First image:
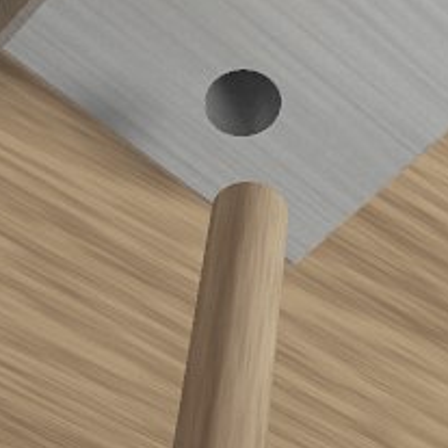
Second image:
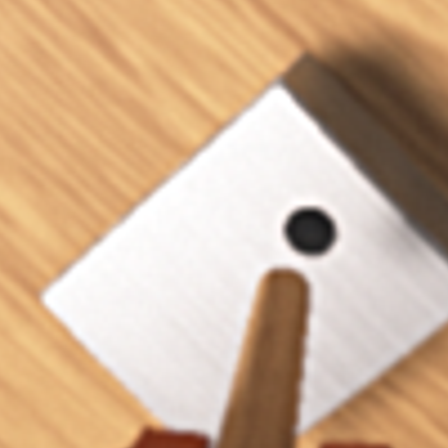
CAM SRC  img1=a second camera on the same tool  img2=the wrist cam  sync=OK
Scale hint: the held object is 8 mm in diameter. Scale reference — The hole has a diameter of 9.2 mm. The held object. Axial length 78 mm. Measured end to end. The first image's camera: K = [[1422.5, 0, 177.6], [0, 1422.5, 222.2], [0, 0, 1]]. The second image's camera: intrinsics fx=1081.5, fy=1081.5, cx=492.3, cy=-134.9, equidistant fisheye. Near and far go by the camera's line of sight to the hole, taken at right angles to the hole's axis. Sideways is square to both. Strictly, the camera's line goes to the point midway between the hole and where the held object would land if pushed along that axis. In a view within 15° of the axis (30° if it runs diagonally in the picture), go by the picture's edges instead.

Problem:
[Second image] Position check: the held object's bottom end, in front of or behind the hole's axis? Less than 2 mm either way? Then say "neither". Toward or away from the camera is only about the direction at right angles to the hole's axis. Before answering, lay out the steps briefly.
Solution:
The second image: tip at [284, 289], hole at [310, 231]
The first image: tip at [250, 207], hole at [242, 103]
Let g be the gap along the axis, d the offset away from the second image's camera, and s the offset to the right in the second image
s ≈ 0.4 mm
In the second image it looks 9.3 mm out along the axis: 0.37 g + 0.93 d = 9.3
In the first image it looks 10.8 mm out along the axis: 0.51 g - 0.78 d - 0.36 s = 10.8
Solving: g = 22.8 mm, d = 0.9 mm
Final answer: neither

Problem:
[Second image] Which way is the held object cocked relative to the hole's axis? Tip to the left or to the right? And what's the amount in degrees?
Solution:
left, 5°

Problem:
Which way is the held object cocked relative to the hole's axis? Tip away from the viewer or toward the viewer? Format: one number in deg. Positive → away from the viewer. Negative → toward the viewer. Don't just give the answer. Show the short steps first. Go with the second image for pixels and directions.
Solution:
Tip at [284, 289]
30 mm back along its center line: [269, 375]
If it were straight, that would be at [238, 384]
The difference has a component of 20.6 px toward the viewer
At about 7.18 px/mm, that's 20.6 / 7.18 = 2.9 mm
Its back end leans asin(2.9 / 30) = 6° that way, so its tip points away from the viewer
Final answer: 6
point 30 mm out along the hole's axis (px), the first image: [253, 254]
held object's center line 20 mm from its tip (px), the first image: [233, 337]
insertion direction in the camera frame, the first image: [0.00, -0.58, 0.82]
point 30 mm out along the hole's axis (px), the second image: [275, 302]
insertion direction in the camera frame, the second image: [0.00, 0.00, 1.00]
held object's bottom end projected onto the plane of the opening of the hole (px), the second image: [310, 236]
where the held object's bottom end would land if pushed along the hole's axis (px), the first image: [242, 96]
